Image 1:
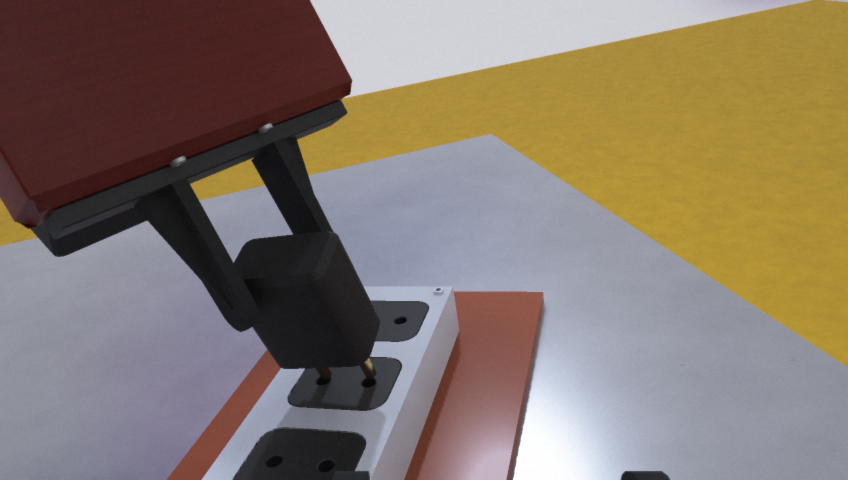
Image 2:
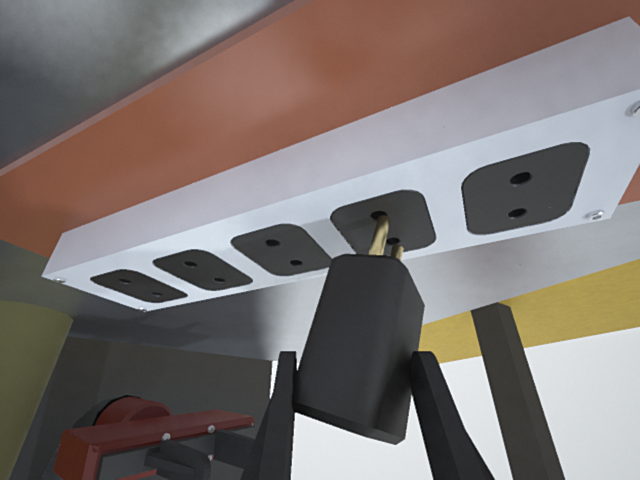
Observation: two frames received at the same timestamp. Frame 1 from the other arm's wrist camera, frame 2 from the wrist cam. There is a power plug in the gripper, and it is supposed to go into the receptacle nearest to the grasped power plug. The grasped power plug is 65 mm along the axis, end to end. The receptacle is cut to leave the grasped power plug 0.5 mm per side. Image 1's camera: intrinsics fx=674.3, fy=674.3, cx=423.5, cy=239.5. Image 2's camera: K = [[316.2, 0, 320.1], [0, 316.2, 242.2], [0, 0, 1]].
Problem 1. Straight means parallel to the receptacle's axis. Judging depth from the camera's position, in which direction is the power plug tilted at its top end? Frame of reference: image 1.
Toward the camera's position
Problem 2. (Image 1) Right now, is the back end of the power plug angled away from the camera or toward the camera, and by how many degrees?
Toward the camera, 12 degrees
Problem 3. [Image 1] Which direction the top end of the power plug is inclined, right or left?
It is inclined to the left.
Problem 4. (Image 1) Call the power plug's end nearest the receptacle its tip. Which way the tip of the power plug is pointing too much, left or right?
It points too much to the right.
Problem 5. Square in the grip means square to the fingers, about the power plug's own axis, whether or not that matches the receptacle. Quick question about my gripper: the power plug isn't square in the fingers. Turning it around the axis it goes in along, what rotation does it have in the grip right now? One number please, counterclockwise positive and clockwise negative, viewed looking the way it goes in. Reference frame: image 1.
26°
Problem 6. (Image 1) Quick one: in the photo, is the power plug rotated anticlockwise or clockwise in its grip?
It's rotated anticlockwise in its grip.
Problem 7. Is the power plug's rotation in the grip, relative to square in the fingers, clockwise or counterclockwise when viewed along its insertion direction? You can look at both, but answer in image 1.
Counterclockwise
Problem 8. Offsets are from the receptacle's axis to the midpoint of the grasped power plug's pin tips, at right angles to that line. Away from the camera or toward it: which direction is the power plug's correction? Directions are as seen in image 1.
Toward the camera.
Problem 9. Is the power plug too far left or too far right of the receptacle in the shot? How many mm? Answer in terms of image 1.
Right, 1.8 mm
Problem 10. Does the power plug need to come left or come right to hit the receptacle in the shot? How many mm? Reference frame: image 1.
Left, 1.8 mm
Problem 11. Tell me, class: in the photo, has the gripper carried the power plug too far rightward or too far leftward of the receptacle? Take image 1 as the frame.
It has carried it too far rightward.
